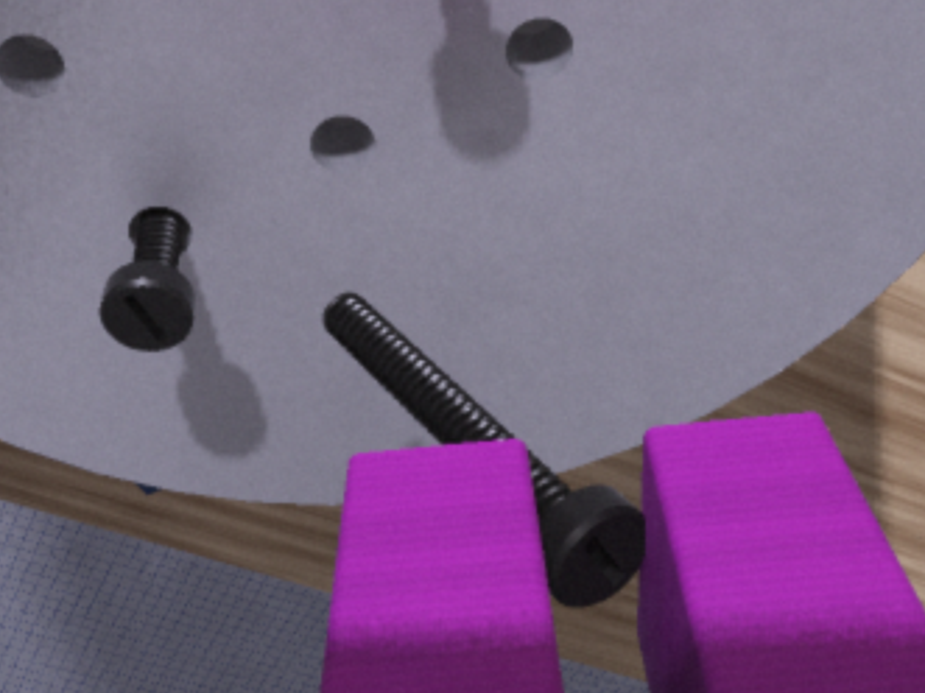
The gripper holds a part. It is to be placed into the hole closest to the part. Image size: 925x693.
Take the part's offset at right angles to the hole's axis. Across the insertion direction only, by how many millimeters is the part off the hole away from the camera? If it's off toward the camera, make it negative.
+4.2 mm

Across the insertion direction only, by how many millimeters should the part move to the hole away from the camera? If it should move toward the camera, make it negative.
-4.2 mm

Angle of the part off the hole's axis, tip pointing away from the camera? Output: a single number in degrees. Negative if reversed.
7

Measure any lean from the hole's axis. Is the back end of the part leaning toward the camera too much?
Yes

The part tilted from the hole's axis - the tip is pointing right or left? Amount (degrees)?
Left, 27°

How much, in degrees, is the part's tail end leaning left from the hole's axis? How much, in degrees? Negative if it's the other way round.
-27
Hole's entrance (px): x=342, y=144
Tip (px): x=343, y=313
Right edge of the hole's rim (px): x=375, y=144
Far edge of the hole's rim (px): x=343, y=172
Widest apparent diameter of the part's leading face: 49 px
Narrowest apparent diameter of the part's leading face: 37 px
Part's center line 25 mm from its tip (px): x=590, y=548
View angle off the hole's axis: 31°
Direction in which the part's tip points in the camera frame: [-0.52, -0.47, 0.71]
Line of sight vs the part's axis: 40°
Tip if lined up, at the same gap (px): x=343, y=254
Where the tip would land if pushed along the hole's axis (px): x=342, y=200
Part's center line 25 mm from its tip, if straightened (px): x=346, y=643
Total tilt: 28°
